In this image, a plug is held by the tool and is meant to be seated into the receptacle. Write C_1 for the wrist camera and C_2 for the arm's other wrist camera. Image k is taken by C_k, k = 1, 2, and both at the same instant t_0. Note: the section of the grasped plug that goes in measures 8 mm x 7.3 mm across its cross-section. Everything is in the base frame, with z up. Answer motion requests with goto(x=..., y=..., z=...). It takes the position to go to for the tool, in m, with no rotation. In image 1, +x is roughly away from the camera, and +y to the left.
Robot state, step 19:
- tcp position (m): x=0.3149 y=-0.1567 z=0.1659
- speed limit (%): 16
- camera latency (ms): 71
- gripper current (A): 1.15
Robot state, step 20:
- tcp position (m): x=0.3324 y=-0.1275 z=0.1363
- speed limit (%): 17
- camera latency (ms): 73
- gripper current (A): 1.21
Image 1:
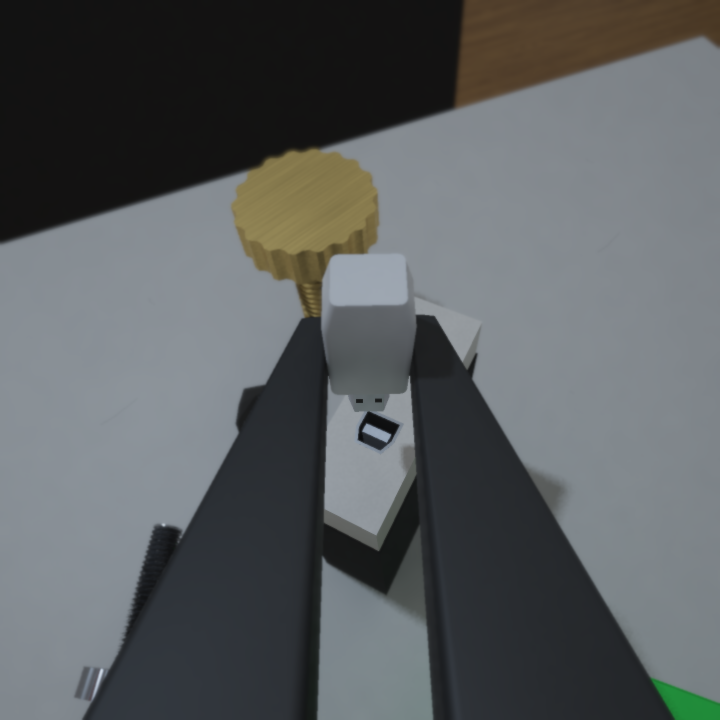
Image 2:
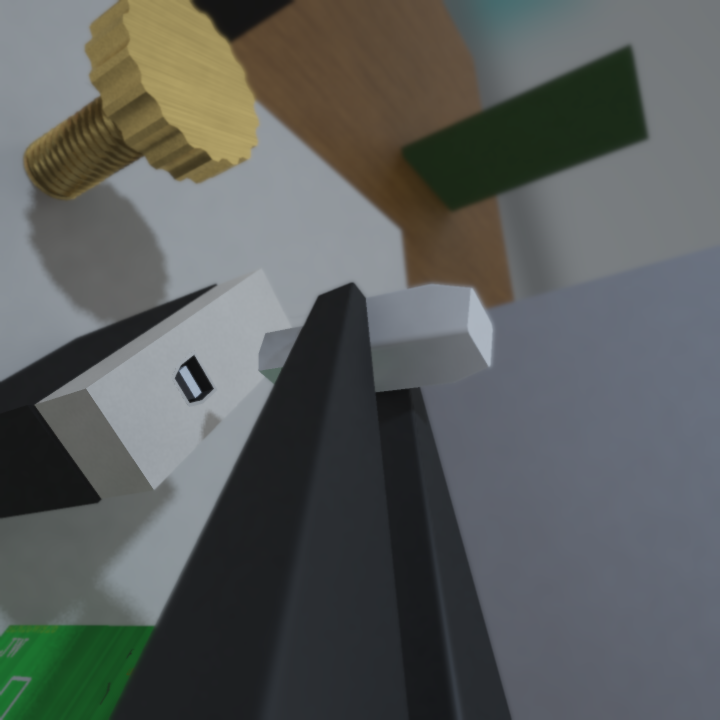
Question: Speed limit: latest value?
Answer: 17%
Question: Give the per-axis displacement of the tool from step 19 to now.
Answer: x=0.0175 y=0.0292 z=-0.0296
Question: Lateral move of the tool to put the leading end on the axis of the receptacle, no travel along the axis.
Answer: goto(x=0.3338, y=-0.1283, z=0.1363)
